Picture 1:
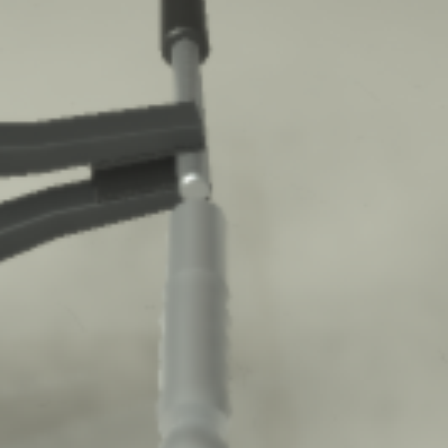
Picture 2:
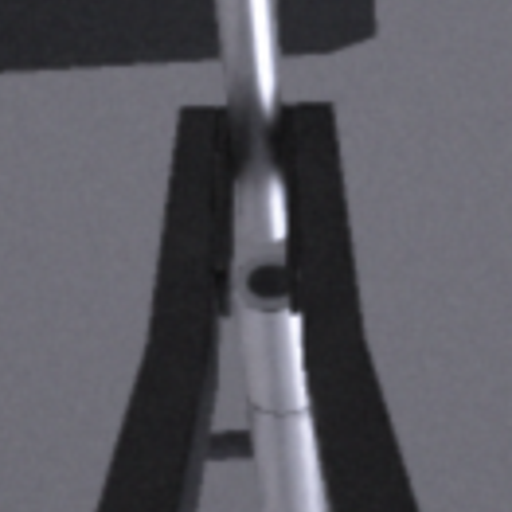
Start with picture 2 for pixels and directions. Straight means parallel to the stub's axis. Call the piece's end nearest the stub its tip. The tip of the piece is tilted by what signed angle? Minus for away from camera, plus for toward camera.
-3°
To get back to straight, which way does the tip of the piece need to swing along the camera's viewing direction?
Toward the camera
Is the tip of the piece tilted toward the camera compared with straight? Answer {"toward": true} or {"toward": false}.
{"toward": false}
